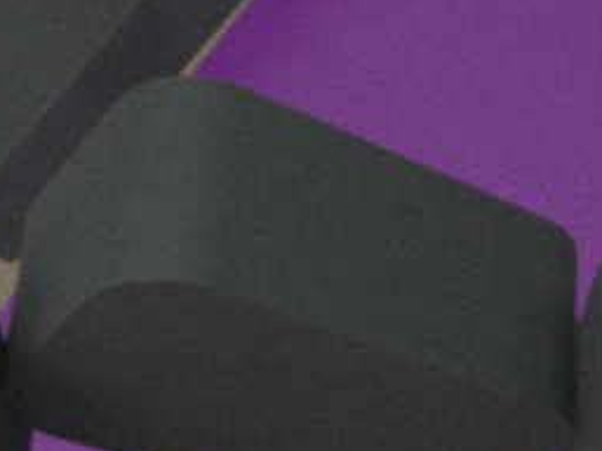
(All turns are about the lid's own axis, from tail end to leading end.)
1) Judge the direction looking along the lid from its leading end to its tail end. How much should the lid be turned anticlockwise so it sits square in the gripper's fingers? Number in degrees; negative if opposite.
-30

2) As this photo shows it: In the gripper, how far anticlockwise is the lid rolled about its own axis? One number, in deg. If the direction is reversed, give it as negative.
-30

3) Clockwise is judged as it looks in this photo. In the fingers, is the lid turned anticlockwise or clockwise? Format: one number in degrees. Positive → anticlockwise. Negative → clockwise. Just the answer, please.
-30

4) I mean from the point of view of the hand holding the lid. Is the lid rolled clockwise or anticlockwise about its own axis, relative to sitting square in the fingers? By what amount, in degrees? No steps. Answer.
30 deg clockwise
